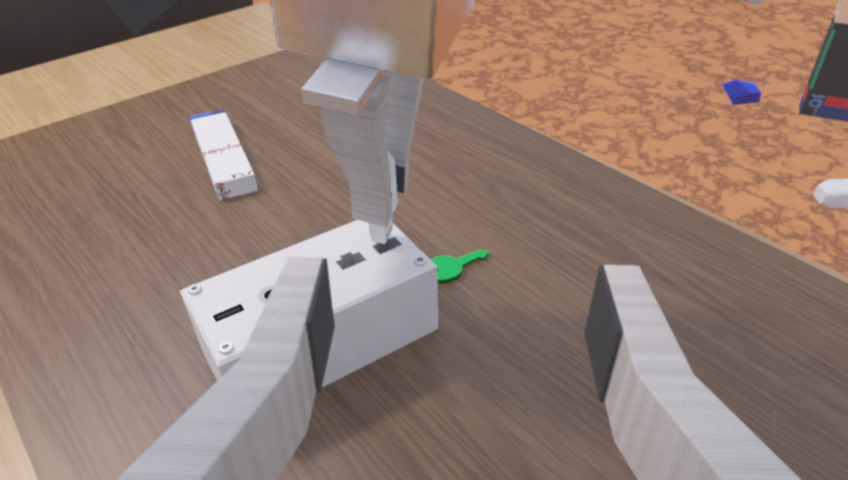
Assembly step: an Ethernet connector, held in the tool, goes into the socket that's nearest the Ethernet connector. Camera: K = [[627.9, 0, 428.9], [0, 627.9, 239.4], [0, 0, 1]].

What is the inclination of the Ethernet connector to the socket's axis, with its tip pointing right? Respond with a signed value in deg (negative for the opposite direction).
0
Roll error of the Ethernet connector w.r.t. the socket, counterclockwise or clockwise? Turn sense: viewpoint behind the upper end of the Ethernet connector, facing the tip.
counterclockwise
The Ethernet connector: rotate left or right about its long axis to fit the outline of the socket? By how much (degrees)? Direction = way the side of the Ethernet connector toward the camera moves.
40° left
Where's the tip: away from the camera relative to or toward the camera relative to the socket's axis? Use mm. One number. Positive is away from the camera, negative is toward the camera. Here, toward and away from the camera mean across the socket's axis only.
4
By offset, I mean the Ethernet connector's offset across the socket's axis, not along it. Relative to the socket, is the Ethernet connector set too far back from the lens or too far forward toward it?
Too far back from the lens, 4 mm.
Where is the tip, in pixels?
(382, 235)
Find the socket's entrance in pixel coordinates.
(387, 245)
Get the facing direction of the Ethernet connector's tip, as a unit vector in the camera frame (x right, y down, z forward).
[0.02, 0.78, 0.63]
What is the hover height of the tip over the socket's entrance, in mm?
3
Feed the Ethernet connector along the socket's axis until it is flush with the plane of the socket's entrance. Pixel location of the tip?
(383, 240)
